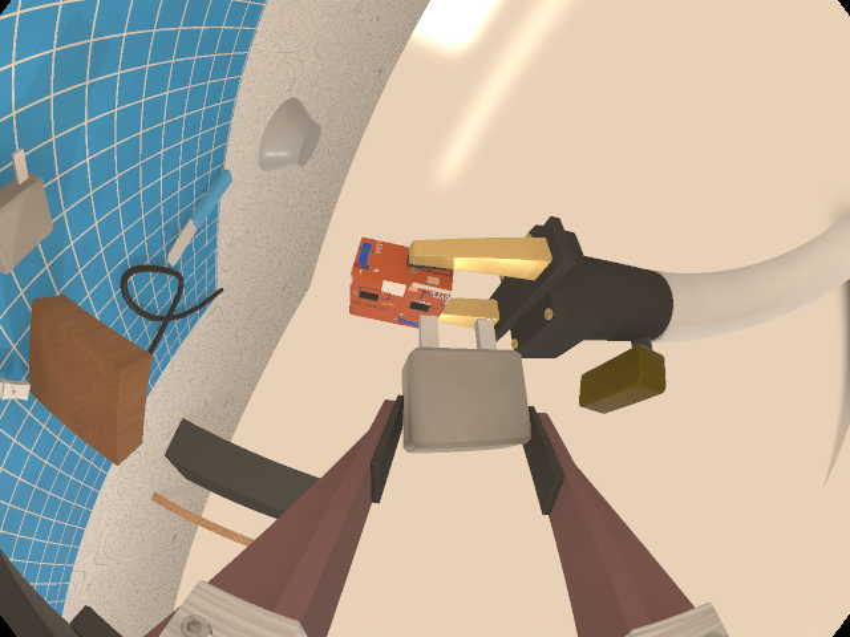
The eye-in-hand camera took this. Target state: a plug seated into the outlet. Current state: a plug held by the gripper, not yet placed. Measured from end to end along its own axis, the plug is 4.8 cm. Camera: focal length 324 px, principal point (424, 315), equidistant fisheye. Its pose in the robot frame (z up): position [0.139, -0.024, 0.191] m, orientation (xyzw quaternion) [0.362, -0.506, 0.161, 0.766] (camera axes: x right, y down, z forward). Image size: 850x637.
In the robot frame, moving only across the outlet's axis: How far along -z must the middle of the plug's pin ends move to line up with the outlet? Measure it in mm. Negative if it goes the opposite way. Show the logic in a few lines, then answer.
Move right ≈ -25.4 mm, along [0.34, -0.03, 0.94]
Move farther from the camera ≈ 10.9 mm, along [-0.90, -0.29, 0.32]
z: -25.4 × 0.94 + 10.9 × 0.32 = -20.4 mm
Final answer: 20.4
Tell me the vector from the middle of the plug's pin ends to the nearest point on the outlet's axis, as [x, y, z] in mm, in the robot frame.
[-18.6, -2.5, -20.3]
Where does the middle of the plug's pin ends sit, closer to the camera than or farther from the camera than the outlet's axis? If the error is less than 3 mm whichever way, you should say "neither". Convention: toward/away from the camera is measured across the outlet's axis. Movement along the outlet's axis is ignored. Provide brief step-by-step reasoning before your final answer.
Tip at (456, 318), outlet at (394, 301)
Gap along the axis ≈ 10.2 mm
Pushed straight in, it lands at (458, 296)
Its miss has a component of 14.2 px closer to the camera
Scale that way ≈ 1.3 px/mm
Offset = 14.2 / 1.3 = 10.9 mm
Final answer: Closer
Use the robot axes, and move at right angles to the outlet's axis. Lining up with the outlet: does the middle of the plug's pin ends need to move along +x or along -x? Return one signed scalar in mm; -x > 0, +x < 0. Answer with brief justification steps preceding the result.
Move right ≈ -25.4 mm, along [0.34, -0.03, 0.94]
Move farther from the camera ≈ 10.9 mm, along [-0.90, -0.29, 0.32]
x: -25.4 × 0.34 + 10.9 × -0.9 = -18.4 mm
Final answer: 18.4
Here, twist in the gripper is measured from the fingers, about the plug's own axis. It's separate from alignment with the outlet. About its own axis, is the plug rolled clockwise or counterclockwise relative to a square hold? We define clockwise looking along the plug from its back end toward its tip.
Clockwise
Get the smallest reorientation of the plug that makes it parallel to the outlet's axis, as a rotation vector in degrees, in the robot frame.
[-8, -3, 2]
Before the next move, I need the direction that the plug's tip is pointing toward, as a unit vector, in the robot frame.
[0.22, -0.93, -0.28]
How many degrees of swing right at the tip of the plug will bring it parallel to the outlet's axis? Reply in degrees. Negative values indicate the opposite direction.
9
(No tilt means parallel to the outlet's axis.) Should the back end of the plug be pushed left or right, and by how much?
Left, 9°
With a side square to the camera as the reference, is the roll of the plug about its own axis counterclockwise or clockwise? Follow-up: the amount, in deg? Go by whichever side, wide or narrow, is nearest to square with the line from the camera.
19 degrees clockwise
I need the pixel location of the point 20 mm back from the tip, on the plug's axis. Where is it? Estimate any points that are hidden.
(460, 369)
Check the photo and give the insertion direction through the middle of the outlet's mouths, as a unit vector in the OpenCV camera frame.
[0.12, -0.87, 0.48]
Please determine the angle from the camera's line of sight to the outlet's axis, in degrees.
60
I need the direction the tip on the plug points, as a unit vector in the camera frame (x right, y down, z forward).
[-0.04, -0.89, 0.46]
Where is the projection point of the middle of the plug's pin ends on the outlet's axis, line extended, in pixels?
(390, 322)
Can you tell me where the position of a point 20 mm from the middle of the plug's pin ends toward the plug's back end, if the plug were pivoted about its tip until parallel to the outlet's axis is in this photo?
(452, 368)
